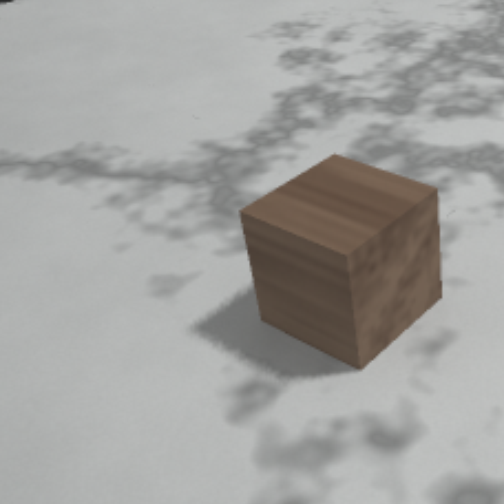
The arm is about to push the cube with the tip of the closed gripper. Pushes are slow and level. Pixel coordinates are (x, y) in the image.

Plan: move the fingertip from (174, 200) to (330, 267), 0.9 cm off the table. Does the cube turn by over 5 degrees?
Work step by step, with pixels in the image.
In the image, it goes mostly right.
The center of mass is at (346, 256). Projected to the push's height, it's at (348, 275).
The push's line passes through the center of mass.
Pushing right, through the center of mass, slides it with almost no turn.
Answer: No.
